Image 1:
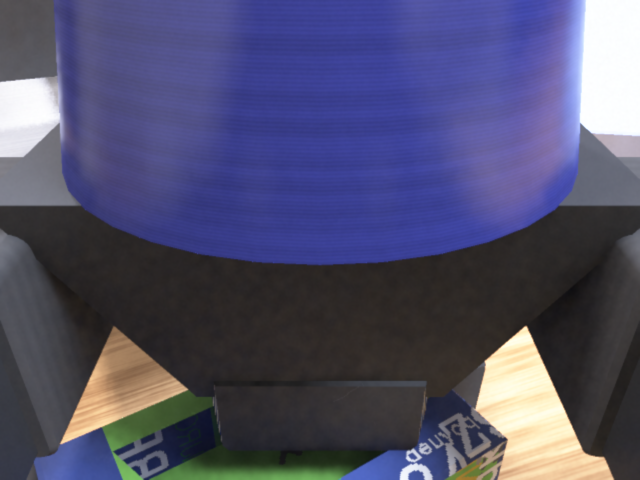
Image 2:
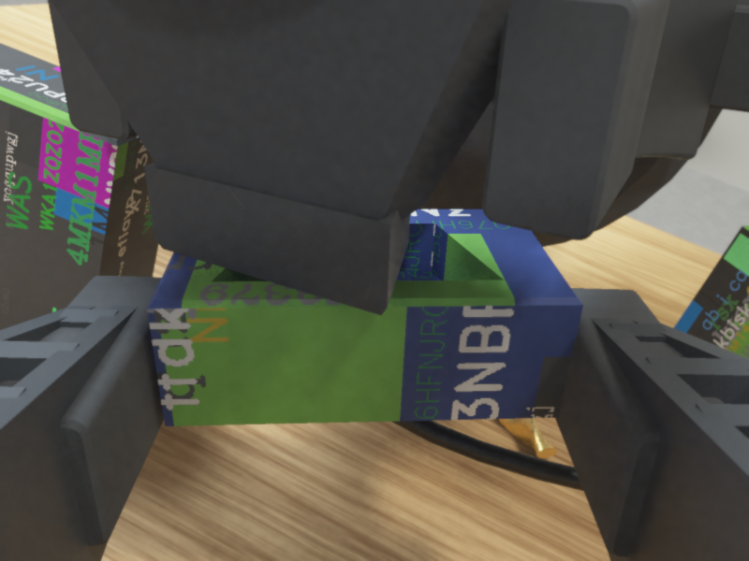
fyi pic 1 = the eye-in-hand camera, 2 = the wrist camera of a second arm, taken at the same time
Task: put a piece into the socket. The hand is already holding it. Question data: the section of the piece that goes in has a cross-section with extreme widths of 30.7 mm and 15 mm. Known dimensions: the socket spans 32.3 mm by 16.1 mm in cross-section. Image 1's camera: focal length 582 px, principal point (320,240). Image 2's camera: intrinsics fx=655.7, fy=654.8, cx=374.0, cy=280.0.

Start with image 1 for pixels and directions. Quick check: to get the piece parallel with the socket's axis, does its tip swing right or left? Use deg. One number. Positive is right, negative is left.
0
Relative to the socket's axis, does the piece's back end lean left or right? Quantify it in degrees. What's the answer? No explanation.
0 degrees
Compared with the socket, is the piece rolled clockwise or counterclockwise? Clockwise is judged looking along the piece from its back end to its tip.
Clockwise
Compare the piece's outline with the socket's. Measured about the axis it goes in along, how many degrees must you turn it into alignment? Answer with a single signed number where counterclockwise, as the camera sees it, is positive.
+33 degrees
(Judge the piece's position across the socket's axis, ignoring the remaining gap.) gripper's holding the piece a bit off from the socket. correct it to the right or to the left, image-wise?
to the left
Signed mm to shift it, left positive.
4.9 mm
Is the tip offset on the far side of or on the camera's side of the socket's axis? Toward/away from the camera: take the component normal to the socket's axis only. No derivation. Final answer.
Far side
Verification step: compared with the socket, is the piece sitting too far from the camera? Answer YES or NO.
YES
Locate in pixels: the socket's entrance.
(278,437)
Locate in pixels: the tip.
(320,400)
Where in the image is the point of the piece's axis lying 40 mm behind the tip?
(320,61)
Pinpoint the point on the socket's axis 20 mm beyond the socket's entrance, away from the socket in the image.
(269,294)
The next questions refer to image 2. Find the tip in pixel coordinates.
(299,255)
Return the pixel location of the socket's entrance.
(356,249)
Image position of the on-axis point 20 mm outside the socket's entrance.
(360,79)
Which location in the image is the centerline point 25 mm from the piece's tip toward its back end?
(294,29)
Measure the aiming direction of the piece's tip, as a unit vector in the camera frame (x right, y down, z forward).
[-0.03, 0.88, 0.47]
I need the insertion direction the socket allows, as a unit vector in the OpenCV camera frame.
[-0.03, 0.88, 0.47]
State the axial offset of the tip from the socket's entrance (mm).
0.2 mm
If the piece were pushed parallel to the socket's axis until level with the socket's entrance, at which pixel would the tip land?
(300,256)
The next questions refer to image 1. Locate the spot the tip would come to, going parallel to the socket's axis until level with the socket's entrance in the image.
(320,401)
